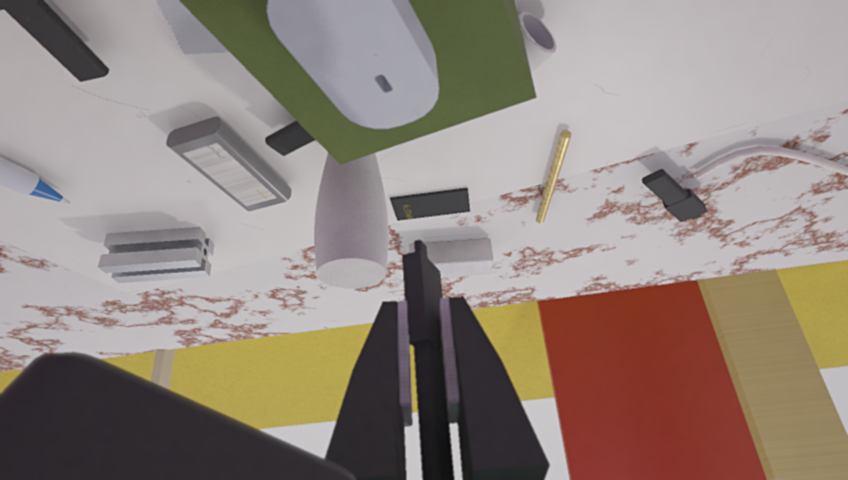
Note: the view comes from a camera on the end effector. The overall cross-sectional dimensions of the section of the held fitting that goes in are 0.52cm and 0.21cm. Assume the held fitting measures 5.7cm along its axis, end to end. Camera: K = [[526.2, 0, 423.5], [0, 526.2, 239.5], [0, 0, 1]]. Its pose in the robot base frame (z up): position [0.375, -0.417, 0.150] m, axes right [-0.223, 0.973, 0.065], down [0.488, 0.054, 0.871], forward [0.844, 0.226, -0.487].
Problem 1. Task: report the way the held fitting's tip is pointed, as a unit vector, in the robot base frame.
[-0.02, -0.01, -1.00]

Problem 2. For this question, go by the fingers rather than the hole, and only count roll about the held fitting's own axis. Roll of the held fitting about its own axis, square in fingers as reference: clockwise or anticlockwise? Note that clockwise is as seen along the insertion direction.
Anticlockwise

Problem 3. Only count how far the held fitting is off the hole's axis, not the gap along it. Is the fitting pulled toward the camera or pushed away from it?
pushed

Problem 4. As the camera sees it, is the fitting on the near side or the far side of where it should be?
the far side

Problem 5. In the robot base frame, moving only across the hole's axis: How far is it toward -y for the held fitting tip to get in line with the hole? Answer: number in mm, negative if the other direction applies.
+15

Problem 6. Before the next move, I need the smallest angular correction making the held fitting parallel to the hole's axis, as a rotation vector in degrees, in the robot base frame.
[1, -1, 0]

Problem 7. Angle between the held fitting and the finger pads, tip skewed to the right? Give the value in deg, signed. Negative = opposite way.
-1

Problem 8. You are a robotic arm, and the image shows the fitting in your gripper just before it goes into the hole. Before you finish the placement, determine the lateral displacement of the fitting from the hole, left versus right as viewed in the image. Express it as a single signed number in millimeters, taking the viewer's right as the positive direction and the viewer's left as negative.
+7 mm

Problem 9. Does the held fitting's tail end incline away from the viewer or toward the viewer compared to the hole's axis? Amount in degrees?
Away, 1 degree

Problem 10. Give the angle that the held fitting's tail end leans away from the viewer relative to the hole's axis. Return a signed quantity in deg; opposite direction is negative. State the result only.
+1

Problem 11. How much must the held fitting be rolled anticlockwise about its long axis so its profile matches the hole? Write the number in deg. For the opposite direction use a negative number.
+2

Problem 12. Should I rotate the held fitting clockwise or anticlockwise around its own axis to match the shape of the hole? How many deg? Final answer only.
Anticlockwise, 2 degrees
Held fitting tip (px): (420, 243)
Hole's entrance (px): (383, 83)
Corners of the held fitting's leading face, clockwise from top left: (412, 240), (420, 238), (427, 246), (420, 248)
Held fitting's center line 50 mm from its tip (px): (436, 446)
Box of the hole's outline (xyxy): [374, 74, 392, 92]
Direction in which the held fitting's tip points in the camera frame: [-0.07, -0.88, 0.46]
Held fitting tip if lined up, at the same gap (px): (386, 158)
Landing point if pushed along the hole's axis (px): (415, 179)
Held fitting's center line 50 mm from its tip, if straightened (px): (434, 446)
